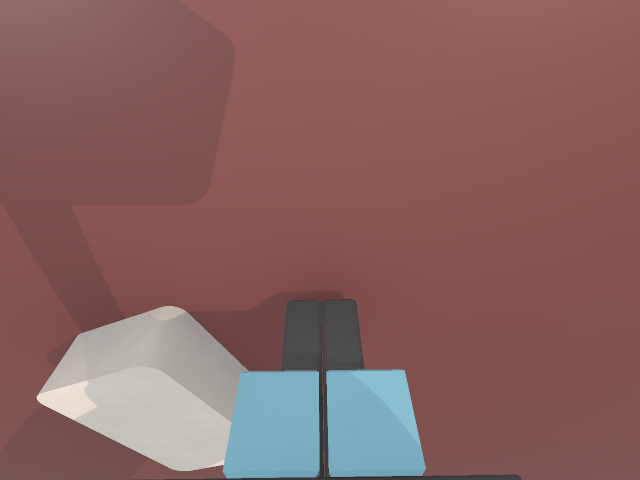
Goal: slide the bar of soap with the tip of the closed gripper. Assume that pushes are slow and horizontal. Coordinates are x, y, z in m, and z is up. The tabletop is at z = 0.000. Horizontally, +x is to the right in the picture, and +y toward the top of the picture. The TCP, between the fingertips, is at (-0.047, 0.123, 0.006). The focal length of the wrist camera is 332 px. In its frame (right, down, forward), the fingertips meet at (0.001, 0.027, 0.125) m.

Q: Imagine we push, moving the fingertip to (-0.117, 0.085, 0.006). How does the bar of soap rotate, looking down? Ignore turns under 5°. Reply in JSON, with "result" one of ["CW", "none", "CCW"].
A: {"result": "CCW"}

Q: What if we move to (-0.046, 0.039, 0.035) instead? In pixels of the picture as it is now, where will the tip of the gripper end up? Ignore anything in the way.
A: (324, 477)

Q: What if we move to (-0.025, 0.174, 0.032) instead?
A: (421, 252)

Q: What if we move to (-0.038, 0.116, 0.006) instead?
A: (344, 322)
